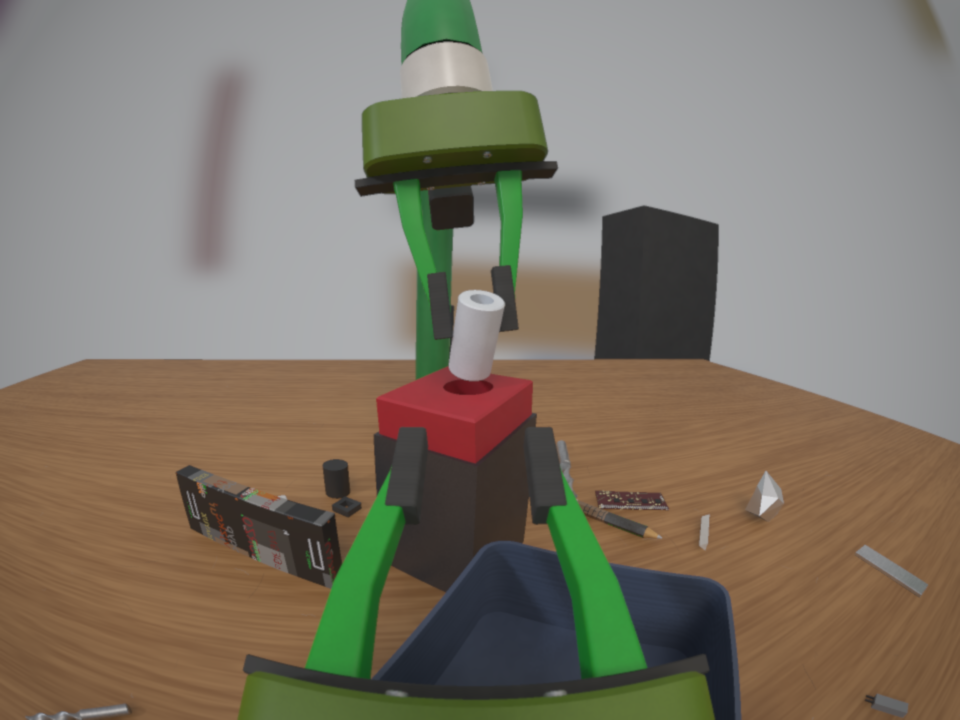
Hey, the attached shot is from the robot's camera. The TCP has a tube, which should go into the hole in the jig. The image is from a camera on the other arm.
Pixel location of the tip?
(469, 368)
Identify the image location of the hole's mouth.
(468, 386)
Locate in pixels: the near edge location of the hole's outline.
(468, 395)
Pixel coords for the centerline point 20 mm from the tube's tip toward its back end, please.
(474, 339)
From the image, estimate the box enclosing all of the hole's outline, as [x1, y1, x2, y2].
[443, 378, 493, 395]
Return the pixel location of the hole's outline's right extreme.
(493, 386)
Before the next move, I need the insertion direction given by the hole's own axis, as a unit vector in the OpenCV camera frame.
[0.01, 0.97, 0.26]
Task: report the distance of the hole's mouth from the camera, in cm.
24.7 cm
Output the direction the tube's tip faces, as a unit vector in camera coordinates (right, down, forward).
[-0.15, 0.83, 0.53]
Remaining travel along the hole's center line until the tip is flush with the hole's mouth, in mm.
12.8 mm
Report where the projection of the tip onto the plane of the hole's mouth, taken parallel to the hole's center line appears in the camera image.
(470, 387)
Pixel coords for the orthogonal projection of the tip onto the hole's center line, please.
(468, 366)
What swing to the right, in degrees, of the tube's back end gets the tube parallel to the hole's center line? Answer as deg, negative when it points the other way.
-9
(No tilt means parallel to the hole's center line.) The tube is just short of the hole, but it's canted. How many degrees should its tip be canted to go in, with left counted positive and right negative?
-9°
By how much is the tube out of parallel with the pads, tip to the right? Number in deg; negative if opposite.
-13
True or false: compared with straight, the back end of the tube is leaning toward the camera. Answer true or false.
true
